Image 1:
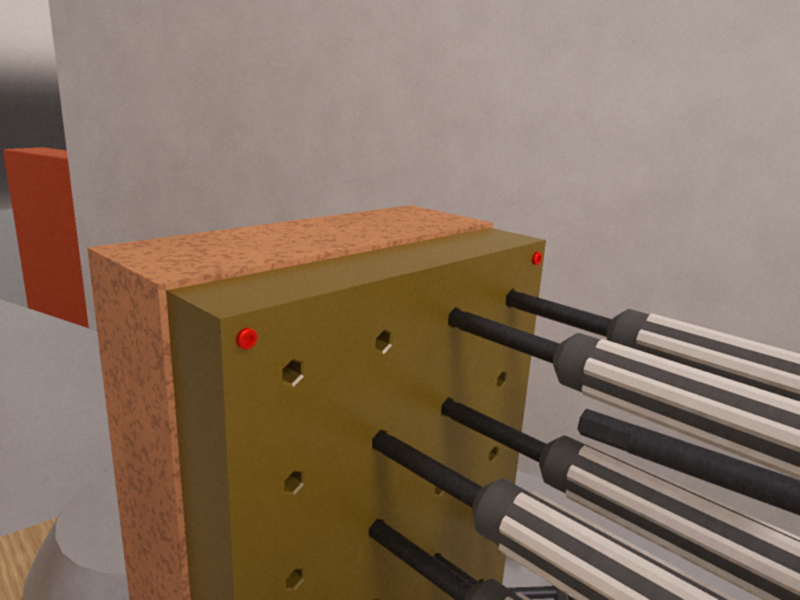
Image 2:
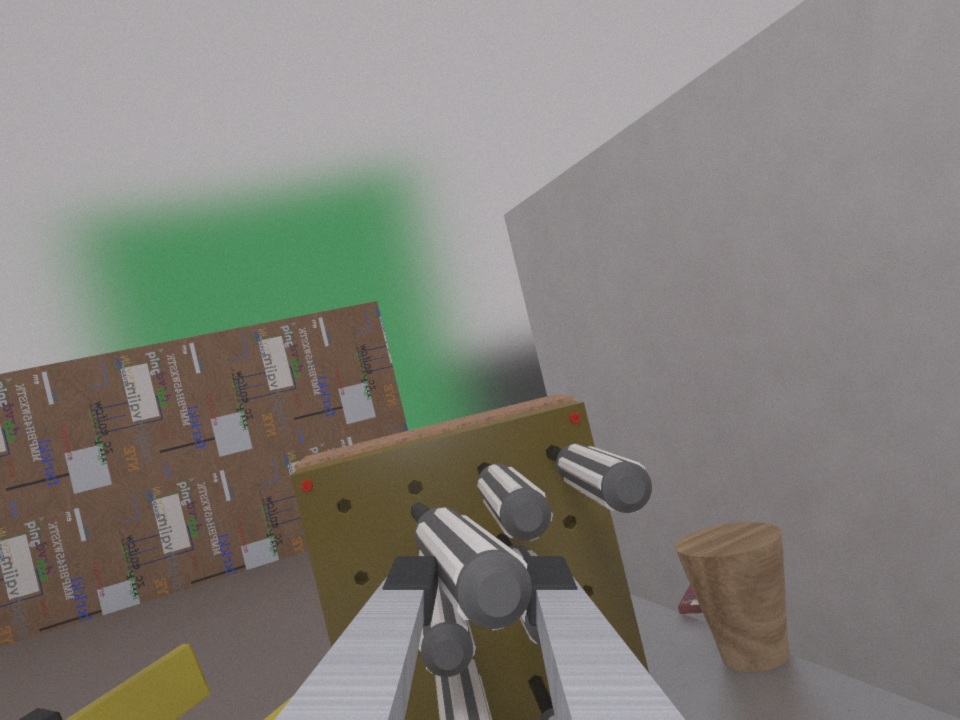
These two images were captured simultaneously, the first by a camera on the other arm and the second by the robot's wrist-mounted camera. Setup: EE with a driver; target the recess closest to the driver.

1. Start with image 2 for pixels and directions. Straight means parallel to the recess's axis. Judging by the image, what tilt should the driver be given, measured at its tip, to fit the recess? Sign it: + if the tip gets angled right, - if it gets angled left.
6°
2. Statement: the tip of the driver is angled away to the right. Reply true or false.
false
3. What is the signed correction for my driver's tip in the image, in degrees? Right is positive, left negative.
6°
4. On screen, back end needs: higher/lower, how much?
Lower, 2°
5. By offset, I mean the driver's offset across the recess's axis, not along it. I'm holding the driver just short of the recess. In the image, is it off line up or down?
up
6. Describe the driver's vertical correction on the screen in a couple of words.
Move it down
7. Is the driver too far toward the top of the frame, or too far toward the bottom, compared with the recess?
Too far toward the top
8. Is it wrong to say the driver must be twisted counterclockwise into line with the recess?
No
